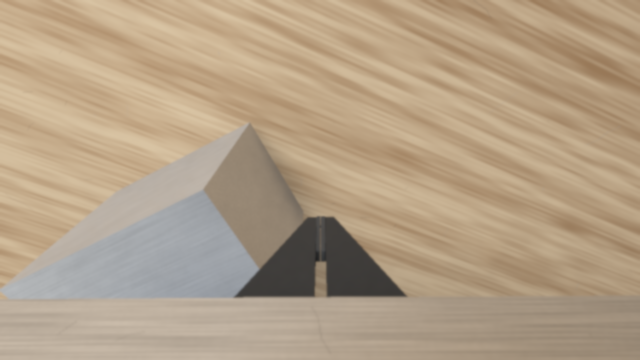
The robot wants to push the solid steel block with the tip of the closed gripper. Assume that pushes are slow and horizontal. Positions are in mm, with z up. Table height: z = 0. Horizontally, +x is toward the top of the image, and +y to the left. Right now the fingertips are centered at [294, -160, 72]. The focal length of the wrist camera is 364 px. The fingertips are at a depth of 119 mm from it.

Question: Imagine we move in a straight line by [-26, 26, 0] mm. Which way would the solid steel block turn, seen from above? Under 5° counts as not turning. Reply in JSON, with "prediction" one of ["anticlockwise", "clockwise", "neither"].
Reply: {"prediction": "clockwise"}

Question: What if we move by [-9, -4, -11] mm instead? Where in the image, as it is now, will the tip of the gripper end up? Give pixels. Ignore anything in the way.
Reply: [331, 228]

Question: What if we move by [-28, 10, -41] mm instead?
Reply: [299, 229]
